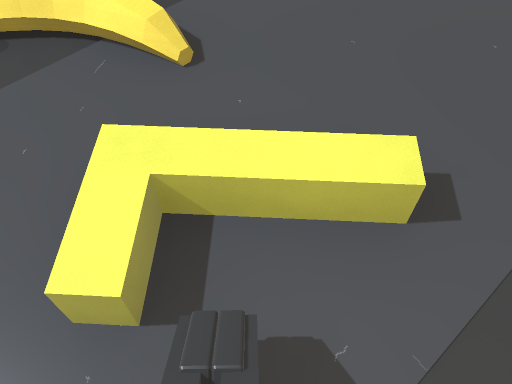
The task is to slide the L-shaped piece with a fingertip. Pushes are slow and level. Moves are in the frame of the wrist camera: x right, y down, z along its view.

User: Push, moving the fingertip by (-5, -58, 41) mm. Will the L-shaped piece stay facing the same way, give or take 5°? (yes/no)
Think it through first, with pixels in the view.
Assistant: The push goes from (219, 348) to (216, 155).
In the view, it goes mostly up.
The center of mass is at (219, 193). Projected to the push's height, it's at (218, 187).
The push's line passes through the center of mass.
Pushing up, through the center of mass, slides it with almost no turn.
Answer: yes

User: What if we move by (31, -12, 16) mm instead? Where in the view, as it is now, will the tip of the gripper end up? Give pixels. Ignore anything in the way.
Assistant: (322, 293)
